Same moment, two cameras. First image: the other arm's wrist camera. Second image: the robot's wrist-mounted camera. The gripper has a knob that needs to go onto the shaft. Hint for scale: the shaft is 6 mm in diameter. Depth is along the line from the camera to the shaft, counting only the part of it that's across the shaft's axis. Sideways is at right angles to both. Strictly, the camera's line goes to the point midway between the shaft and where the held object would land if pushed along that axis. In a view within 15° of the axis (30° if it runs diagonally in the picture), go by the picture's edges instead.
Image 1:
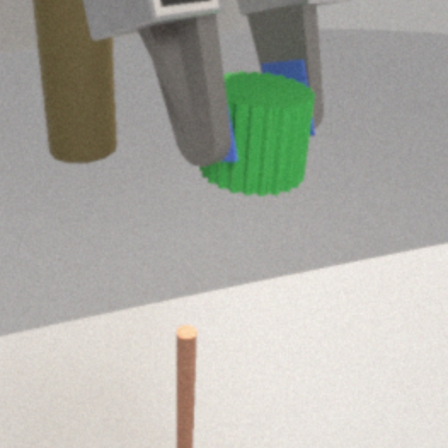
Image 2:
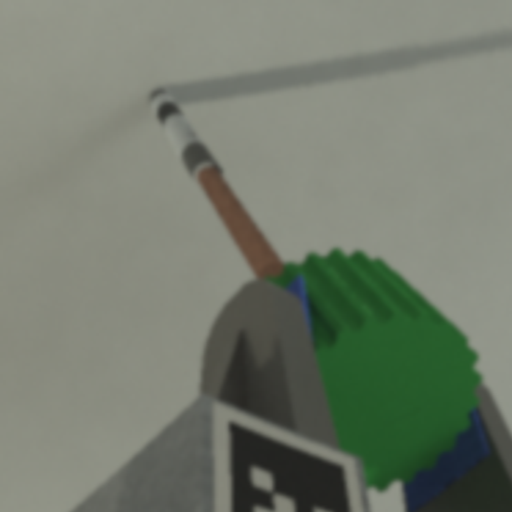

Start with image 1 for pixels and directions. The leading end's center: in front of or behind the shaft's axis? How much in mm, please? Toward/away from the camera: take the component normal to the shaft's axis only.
behind, 3 mm
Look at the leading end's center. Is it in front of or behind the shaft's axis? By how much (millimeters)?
behind, 3 mm
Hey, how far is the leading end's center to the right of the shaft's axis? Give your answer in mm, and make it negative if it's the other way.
15
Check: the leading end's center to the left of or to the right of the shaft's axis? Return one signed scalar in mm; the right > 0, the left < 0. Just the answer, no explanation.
15
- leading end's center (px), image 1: [252, 170]
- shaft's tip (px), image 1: [186, 331]
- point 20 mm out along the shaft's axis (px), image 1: [187, 275]
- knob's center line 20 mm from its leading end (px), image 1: [258, 91]
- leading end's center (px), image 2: [325, 333]
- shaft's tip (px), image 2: [274, 276]
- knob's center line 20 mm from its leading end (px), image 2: [381, 405]
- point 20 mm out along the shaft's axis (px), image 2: [304, 321]
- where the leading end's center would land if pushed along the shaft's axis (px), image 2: [242, 213]
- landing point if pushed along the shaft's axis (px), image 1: [238, 327]
